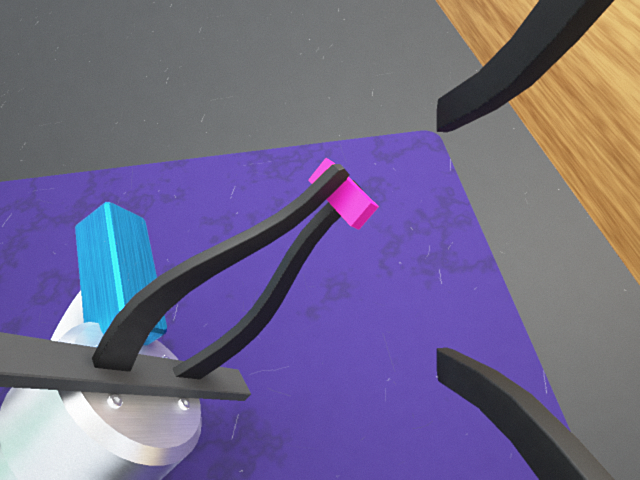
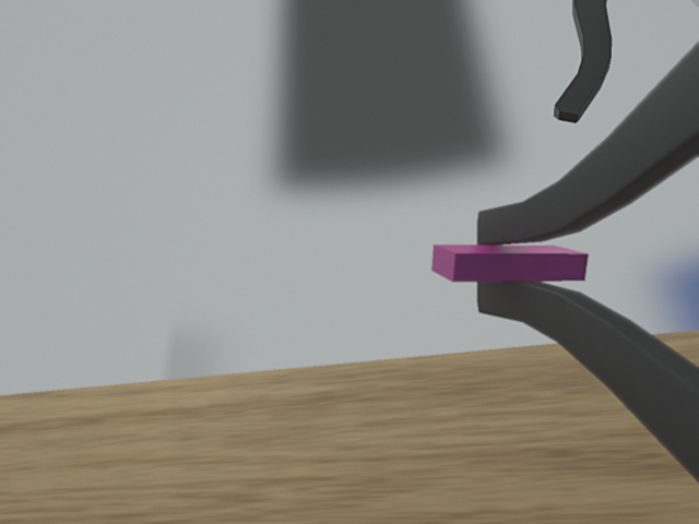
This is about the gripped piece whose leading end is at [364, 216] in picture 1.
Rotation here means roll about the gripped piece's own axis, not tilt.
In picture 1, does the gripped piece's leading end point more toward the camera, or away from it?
toward
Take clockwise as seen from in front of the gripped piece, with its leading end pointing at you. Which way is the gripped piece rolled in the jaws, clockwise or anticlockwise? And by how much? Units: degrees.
anticlockwise, 11°
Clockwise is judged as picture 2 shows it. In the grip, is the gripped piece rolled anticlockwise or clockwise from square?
clockwise
